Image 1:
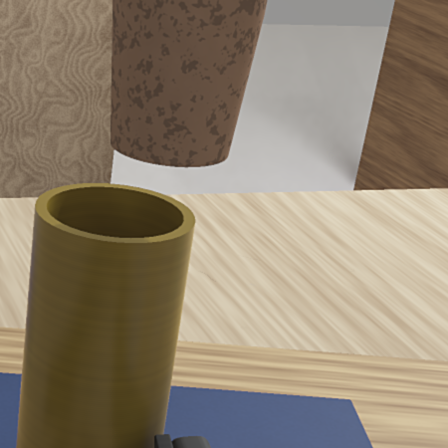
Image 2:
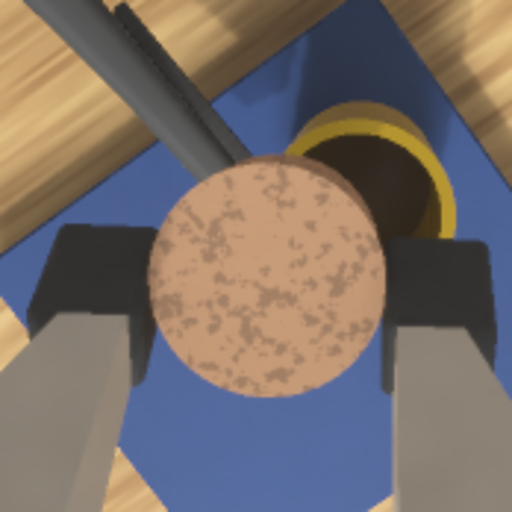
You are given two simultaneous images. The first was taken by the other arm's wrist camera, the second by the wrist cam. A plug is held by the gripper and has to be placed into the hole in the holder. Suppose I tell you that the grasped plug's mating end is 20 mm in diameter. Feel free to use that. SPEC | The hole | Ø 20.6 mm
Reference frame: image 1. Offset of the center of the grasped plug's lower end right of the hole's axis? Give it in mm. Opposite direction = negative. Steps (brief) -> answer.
Tip at [169, 147], hole at [115, 210]
Gap along the axis ≈ 11.8 mm
Pushed straight in, it lands at [158, 225]
Its miss has a component of 45.1 px right
Scale that way ≈ 6.82 px/mm
Offset = 45.1 / 6.82 = 6.6 mm
Answer: 6.6
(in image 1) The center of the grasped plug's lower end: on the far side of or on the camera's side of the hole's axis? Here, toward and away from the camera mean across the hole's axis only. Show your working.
Tip at [169, 147], hole at [115, 210]
Gap along the axis ≈ 11.8 mm
Pushed straight in, it lands at [158, 225]
Its miss has a component of 9.6 px towards the camera
Scale that way ≈ 2.46 px/mm
Offset = 9.6 / 2.46 = 3.9 mm
Answer: Camera's side
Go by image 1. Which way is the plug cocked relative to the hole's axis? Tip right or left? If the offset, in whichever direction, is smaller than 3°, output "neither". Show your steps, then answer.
Tip at [169, 147]
10 mm back along its center line: [178, 77]
If it were straight, that would be at [178, 77]
The difference has a component of 0.0 px left
At about 7.39 px/mm, that's 0.0 / 7.39 = 0.0 mm
Its rear end leans asin(0.0 / 10) = 0° that way
Answer: neither
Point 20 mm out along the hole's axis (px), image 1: [130, 78]
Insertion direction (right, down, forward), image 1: [-0.07, 0.90, 0.44]
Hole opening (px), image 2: [358, 217]
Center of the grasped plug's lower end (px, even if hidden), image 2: [290, 228]
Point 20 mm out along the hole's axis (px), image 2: [356, 238]
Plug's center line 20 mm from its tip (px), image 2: [280, 252]
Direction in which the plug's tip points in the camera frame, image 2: [-0.03, -0.18, 0.98]
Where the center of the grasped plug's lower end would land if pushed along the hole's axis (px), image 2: [295, 216]
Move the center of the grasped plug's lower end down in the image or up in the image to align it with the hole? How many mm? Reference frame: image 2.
0.1 mm down
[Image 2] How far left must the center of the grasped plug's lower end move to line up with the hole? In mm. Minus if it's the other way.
-7.7
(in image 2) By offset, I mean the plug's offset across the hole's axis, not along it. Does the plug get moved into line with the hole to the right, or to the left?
right
